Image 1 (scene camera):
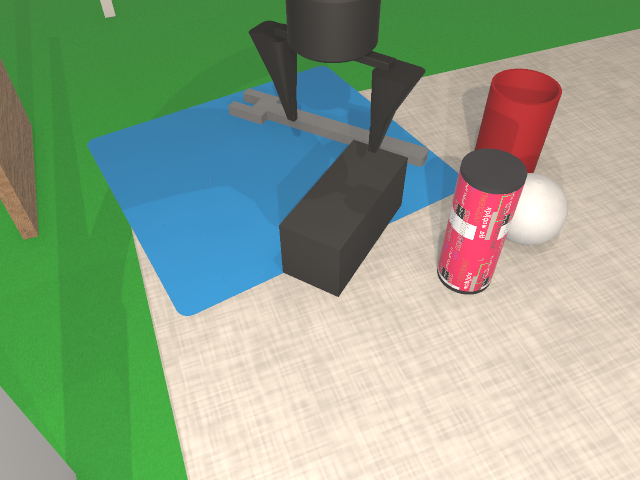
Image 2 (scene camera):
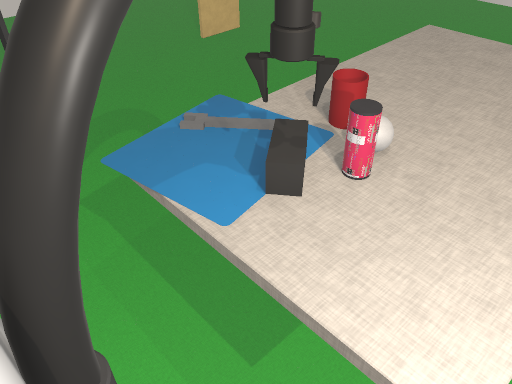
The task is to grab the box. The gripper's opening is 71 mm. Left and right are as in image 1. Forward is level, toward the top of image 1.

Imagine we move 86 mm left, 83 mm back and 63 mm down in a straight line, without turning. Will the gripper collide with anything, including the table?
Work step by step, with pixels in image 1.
Path of the gripper's tip: (331, 134) to (223, 263)
Height above the table: 156 mm to 93 mm
Nothing is in the way.
Answer: No.
